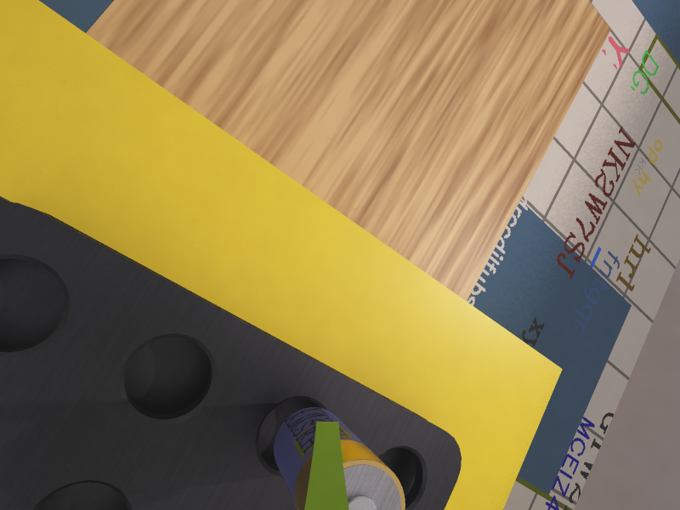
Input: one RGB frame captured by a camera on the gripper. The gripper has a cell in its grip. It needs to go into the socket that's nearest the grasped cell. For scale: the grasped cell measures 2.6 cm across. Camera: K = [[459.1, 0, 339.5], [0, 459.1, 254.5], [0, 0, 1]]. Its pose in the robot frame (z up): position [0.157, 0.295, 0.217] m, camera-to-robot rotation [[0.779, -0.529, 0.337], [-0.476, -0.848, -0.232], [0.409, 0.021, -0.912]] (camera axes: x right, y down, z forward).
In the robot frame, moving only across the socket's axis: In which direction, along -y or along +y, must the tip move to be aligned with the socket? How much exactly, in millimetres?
+y, 1 mm
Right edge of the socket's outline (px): (329, 430)
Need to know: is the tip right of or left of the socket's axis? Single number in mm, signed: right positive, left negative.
3
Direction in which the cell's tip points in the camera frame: [-0.30, 0.05, 0.95]
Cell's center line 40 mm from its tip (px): (345, 495)
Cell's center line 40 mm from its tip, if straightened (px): (361, 503)
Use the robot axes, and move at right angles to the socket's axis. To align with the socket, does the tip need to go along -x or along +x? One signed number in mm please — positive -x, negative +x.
2
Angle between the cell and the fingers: 16.5°
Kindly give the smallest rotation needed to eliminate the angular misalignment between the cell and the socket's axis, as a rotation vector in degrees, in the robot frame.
[7, 4, 0]
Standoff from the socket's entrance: 8 mm
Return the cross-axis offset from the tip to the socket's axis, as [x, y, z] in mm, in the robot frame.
[-2.2, 1.4, 0.0]
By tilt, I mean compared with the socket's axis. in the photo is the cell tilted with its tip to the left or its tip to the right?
right
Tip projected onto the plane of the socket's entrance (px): (302, 435)
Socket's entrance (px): (295, 436)
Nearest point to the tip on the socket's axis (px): (303, 445)
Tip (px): (310, 444)
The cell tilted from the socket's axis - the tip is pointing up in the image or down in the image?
Down
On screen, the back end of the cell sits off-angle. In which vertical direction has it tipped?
Up
